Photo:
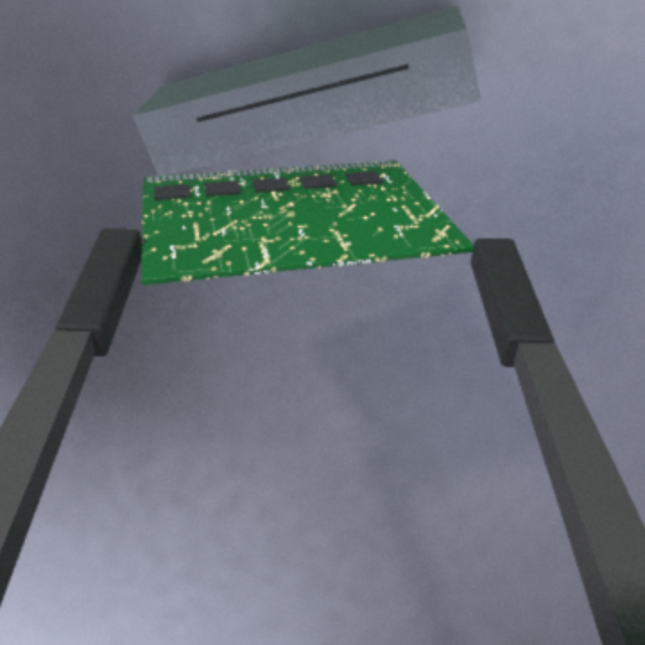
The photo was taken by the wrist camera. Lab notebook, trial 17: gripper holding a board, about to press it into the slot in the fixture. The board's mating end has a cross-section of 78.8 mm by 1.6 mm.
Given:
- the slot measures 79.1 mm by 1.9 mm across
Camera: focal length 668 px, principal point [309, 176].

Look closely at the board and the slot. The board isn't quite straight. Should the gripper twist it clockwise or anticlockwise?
anticlockwise

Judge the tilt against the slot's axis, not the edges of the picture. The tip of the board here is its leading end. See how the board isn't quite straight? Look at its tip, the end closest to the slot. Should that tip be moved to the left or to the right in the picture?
Right

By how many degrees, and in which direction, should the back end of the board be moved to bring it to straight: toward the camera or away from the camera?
10°, away from the camera

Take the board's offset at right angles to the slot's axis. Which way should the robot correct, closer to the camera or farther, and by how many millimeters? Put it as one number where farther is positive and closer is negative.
-11 mm

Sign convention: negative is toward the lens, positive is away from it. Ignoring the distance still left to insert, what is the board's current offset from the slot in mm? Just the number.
11

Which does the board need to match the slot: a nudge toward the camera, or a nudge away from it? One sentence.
It needs a nudge toward the camera.
